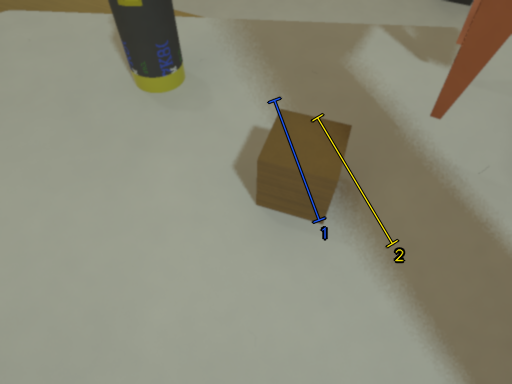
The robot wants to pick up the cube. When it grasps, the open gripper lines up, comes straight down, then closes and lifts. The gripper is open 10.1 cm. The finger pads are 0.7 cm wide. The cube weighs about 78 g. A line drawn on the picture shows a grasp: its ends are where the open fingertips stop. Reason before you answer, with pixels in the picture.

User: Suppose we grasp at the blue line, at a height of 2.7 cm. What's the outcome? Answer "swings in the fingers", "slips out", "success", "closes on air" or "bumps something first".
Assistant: Open fingertips: (274, 100) and (319, 220)
Way in: clear.
The fingers overlap it by 1.7 cm from their tips.
Width at the pads: 5.4 cm
Once gripped, the pads press on it about 25° from head-on.
Weight: about 78 g
Center of mass: (301, 167), 0.4 cm horizontally from the middle of where it's gripped
The pads can hold that.
Answer: success
